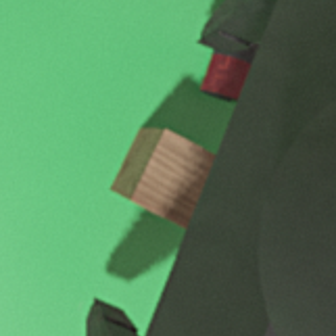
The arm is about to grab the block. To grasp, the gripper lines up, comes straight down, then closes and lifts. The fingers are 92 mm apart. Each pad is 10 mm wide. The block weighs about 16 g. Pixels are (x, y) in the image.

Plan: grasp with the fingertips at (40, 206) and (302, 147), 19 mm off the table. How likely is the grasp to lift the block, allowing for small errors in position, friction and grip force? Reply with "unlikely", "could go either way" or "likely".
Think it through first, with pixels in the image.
Way in: clear.
The fingers overlap it by 20 mm from their tips.
Width at the pads: 36 mm
Once gripped, the pads press on it head-on.
Weight: about 16 g
Center of mass: (170, 179), 1 mm horizontally from the middle of where it's gripped
The pads can hold that.
Answer: likely
